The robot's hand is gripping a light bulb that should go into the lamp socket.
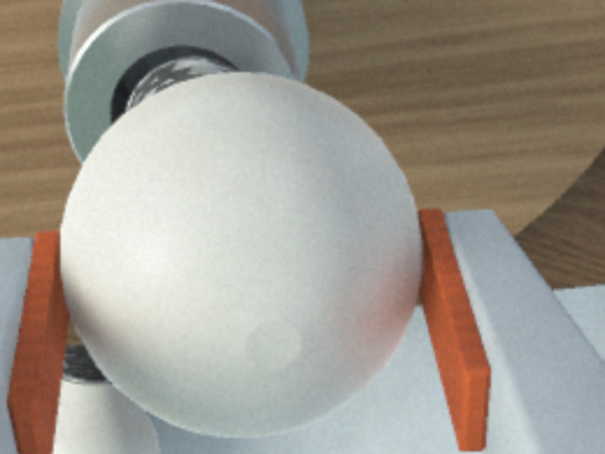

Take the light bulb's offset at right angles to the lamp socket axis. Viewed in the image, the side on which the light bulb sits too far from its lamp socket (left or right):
Right
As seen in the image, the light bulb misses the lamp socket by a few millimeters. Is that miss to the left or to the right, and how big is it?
To the right, 1.0 mm
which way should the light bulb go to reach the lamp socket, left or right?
left
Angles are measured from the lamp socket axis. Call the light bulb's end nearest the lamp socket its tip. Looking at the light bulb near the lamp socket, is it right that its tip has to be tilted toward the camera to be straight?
Yes
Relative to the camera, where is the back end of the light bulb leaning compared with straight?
Toward the camera
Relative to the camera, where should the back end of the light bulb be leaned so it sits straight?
Away from the camera
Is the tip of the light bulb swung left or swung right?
It's swung left.
